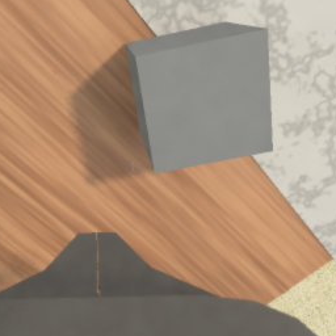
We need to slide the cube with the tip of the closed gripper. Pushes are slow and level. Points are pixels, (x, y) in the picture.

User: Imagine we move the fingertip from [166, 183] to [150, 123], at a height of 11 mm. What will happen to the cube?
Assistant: It slides, and turns clockwise by about 10° (seen from above).
